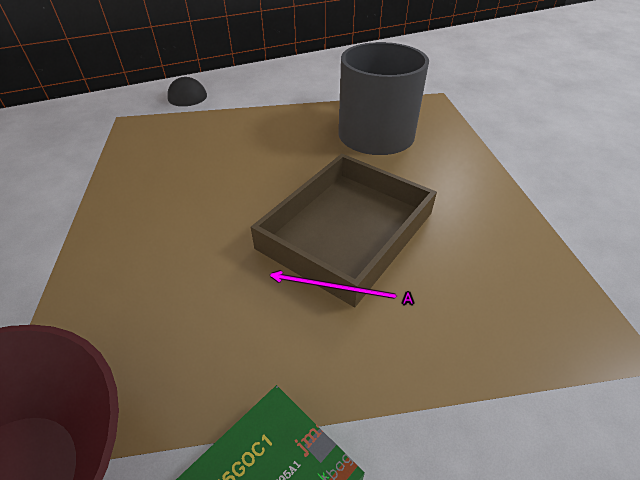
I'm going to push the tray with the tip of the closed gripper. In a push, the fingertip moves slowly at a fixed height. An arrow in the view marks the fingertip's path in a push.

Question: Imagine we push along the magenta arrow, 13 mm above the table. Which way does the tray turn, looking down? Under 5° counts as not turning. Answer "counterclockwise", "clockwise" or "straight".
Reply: clockwise
